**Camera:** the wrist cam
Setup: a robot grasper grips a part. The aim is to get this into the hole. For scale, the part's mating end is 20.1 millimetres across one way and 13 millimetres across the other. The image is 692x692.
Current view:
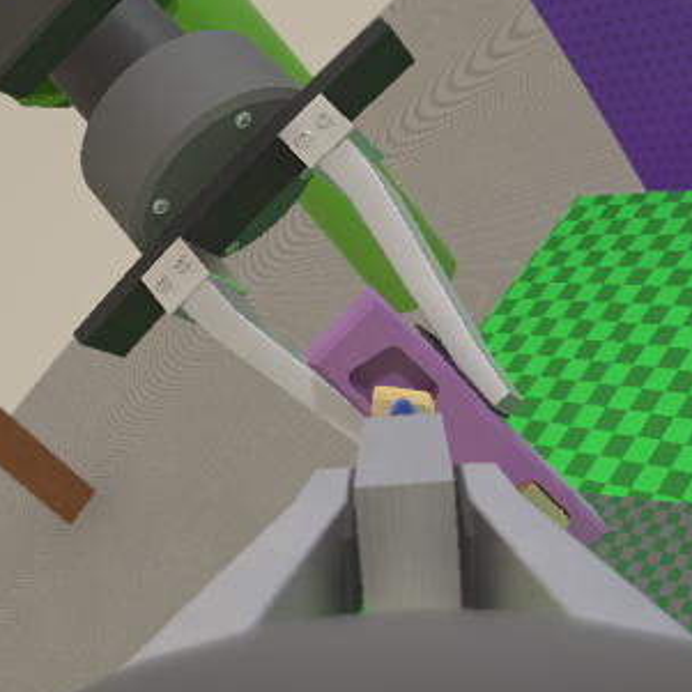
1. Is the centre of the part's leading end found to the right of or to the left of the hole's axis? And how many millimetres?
1.3 mm left
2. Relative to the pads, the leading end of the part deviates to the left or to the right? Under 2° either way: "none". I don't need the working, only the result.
none
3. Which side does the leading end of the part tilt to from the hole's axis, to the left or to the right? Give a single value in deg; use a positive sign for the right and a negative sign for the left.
4
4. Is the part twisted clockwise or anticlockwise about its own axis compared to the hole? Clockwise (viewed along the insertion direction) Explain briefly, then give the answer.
Across its leading end, its midline runs from (377, 429) to (432, 425)
Matched to the hole, that would run from (385, 446) to (424, 408)
So it's rolled about 41° clockwise
Answer: clockwise
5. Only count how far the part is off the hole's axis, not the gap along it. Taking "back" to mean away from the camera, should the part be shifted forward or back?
forward
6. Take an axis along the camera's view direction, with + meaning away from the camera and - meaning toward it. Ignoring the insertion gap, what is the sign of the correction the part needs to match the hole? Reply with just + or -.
-
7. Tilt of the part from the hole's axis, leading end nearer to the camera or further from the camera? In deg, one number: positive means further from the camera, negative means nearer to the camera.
7
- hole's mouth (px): (397, 386)
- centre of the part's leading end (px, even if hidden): (404, 427)
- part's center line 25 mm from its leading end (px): (406, 457)
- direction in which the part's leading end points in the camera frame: [-0.06, -0.33, 0.94]
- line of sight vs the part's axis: 14°
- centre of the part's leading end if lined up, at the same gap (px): (407, 418)
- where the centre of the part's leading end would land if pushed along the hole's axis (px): (394, 395)
